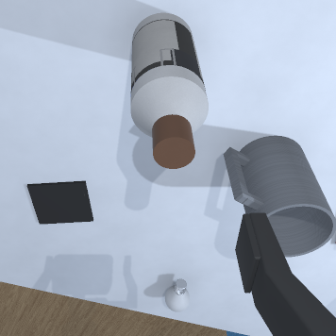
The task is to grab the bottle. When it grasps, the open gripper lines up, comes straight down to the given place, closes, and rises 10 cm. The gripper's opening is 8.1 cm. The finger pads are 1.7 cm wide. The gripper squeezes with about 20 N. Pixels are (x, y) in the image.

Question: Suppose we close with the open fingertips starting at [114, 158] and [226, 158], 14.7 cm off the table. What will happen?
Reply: It slips out as the fingers close.
